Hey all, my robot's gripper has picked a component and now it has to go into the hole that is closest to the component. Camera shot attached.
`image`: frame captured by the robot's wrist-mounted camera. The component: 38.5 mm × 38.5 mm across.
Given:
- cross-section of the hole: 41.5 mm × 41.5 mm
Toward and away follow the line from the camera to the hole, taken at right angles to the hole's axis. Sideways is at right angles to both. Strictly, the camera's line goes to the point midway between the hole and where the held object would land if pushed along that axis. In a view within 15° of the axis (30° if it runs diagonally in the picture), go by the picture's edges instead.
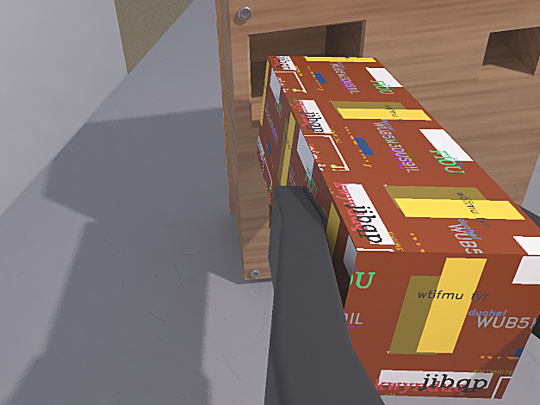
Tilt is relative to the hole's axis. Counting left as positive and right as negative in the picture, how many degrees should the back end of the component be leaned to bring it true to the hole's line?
3.3°
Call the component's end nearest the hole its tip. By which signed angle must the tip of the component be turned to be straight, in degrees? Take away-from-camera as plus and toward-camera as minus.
-9.3°
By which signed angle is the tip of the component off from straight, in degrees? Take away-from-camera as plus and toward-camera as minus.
+9.3°
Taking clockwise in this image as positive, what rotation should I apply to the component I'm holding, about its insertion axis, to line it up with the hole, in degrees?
-8.4°
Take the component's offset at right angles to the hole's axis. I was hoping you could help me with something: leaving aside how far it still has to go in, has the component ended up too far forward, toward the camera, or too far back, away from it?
back
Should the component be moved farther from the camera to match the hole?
No
